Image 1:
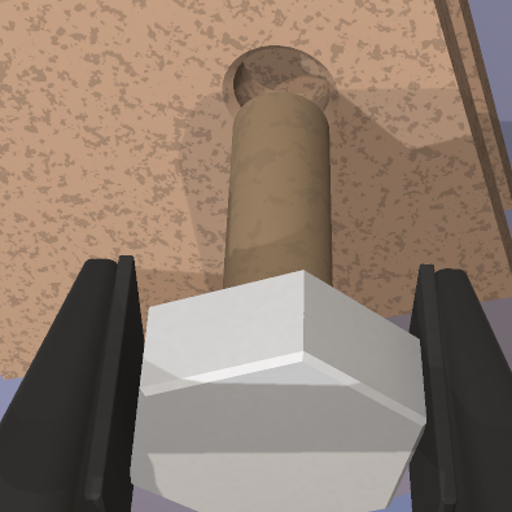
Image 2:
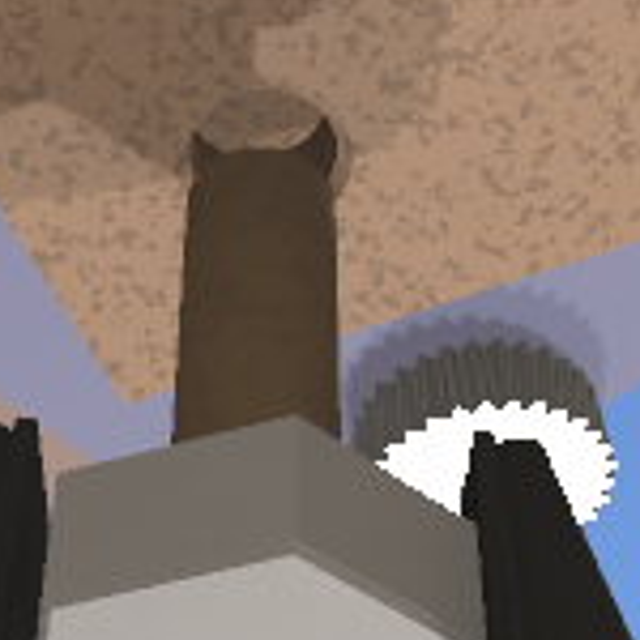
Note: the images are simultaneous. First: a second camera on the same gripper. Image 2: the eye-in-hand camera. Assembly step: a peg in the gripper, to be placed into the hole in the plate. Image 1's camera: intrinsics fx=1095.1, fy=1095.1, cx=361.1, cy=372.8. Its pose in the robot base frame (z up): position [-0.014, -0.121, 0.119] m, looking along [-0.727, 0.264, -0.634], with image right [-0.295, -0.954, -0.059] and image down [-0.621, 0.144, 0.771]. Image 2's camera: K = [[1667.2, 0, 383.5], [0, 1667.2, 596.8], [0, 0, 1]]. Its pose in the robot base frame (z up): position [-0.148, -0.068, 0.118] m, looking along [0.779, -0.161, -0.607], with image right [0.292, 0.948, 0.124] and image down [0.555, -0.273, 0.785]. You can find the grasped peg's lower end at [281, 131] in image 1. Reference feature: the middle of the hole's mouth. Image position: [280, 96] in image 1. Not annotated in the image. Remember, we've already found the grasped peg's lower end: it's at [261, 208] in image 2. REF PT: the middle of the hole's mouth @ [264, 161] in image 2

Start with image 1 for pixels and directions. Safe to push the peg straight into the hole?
No. Tilt the peg's rear end 5° left, pivoting on its tip. Move the peg 0.7 mm left. Then guide it straight in.
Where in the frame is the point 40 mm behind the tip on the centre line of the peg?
[274, 452]
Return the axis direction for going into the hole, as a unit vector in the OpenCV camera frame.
[0.06, -0.77, 0.63]
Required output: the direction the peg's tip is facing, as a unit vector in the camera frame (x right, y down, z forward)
[-0.03, -0.78, 0.62]
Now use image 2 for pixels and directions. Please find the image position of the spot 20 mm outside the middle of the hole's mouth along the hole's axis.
[290, 365]
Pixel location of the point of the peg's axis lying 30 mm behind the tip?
[254, 551]
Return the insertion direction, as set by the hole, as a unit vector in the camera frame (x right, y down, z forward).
[-0.12, -0.79, 0.61]
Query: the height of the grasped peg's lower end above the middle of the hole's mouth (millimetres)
5.4 mm
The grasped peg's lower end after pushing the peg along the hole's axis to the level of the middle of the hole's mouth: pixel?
[255, 157]
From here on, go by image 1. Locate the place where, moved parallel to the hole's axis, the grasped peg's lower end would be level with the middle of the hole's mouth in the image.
[286, 99]
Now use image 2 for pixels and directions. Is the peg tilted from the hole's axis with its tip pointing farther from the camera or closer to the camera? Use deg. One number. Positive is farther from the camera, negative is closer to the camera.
1
